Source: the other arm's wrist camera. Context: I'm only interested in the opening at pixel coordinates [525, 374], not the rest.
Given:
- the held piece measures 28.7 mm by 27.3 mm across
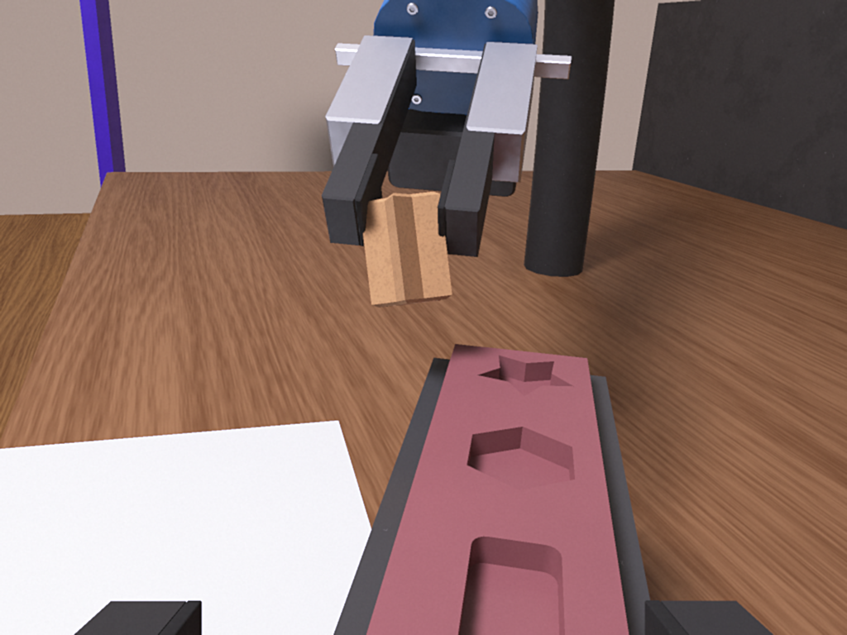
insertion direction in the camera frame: [-0.05, 0.93, 0.36]
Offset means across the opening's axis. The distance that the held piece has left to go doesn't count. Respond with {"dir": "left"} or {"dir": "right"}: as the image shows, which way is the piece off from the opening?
{"dir": "left"}
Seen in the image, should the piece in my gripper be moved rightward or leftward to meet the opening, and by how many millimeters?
Rightward, 41.1 mm
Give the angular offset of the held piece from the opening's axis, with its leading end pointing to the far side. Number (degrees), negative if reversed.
-20.0
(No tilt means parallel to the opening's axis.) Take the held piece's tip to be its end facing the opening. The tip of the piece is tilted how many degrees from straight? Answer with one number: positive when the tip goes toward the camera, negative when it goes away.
+20.0°
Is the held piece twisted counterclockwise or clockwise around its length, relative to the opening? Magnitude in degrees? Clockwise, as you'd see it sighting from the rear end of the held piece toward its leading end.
0.9° clockwise
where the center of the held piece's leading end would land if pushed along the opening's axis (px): (411, 358)
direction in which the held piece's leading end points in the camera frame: [0.12, 0.99, 0.00]
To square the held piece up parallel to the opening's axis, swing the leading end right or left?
left
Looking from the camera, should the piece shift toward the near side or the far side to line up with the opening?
Near side
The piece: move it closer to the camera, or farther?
Closer
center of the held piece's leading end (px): (414, 303)
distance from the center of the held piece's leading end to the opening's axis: 0.0414 m
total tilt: 23.0°
